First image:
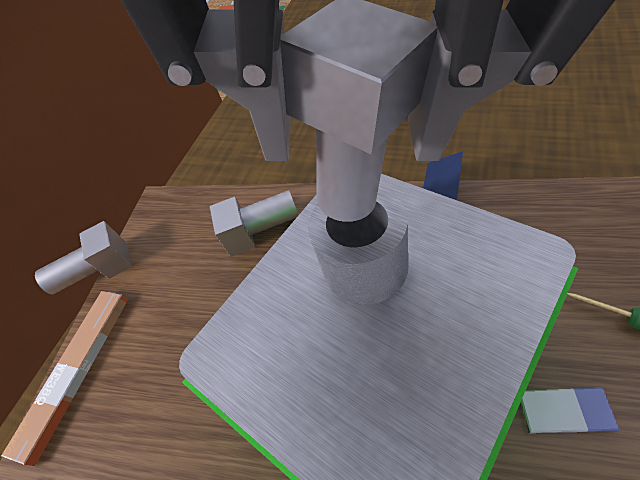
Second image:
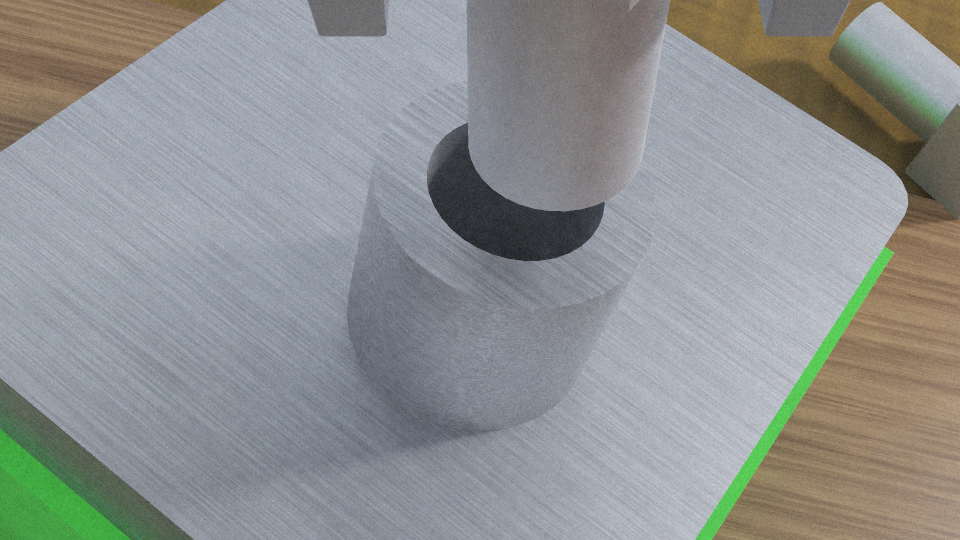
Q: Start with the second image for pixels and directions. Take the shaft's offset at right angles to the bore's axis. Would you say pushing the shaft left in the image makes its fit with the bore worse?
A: No
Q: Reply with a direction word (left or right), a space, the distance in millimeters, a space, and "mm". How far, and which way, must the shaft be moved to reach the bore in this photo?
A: left 2.5 mm
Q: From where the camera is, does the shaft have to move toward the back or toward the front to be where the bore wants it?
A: back
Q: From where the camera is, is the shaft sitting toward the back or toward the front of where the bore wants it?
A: front
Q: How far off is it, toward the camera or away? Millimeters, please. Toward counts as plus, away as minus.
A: +1.1 mm
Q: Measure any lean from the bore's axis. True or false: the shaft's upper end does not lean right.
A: true
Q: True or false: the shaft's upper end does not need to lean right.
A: false
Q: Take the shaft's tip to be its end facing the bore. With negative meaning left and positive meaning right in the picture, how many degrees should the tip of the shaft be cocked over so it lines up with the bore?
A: -11°
